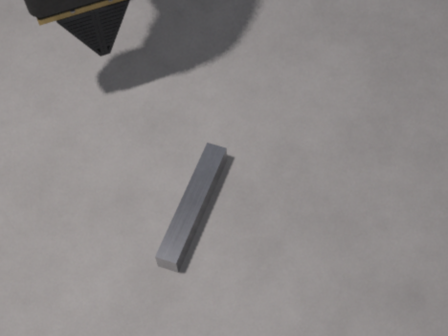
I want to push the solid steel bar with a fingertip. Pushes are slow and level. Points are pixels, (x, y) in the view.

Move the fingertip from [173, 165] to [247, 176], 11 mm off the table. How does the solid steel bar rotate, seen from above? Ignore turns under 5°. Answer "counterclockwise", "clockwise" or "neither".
clockwise
